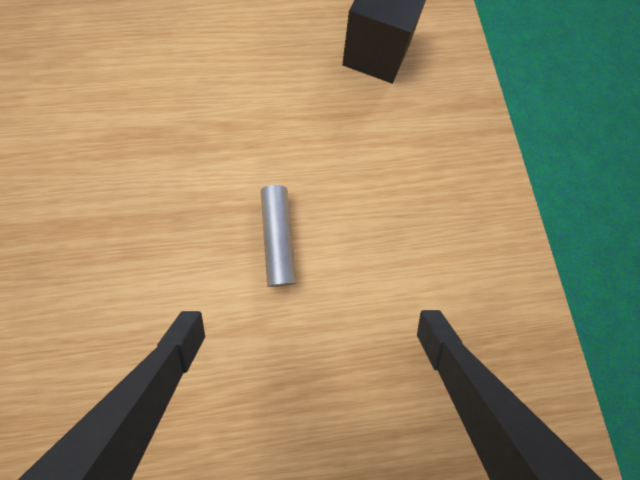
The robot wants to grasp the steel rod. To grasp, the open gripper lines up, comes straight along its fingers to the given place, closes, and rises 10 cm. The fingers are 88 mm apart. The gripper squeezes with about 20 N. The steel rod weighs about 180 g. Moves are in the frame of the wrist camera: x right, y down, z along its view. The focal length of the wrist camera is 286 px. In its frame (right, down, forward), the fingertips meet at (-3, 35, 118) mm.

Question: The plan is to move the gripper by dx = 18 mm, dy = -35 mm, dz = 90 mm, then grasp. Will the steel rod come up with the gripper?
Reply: No
